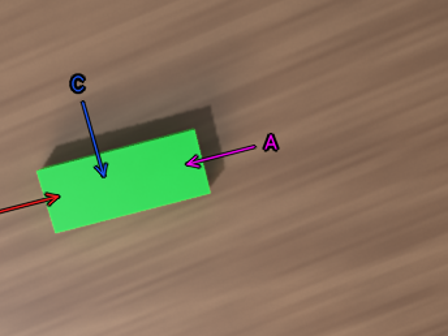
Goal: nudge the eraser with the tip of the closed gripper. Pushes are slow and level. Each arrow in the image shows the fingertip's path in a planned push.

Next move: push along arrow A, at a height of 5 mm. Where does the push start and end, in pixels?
From (254, 146) to (187, 164)

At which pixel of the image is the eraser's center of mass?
(125, 180)

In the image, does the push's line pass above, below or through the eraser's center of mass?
Through it

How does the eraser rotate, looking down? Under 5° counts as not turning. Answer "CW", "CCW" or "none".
none
